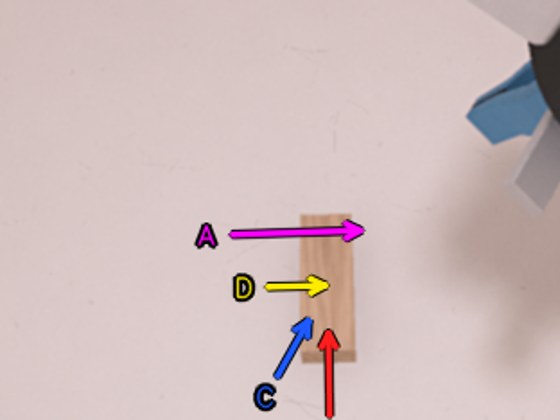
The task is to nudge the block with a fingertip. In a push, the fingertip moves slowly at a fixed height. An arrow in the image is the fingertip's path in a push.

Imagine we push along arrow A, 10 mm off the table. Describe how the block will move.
It slides, and turns clockwise by about 50° (seen from above).
